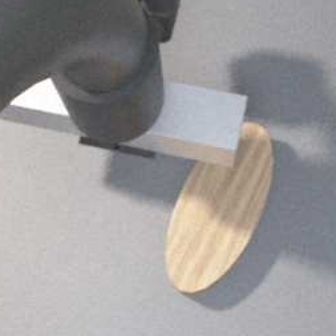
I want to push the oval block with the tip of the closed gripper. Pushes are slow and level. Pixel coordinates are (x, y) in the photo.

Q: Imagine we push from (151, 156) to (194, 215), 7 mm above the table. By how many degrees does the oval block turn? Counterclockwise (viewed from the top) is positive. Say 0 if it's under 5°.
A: 19
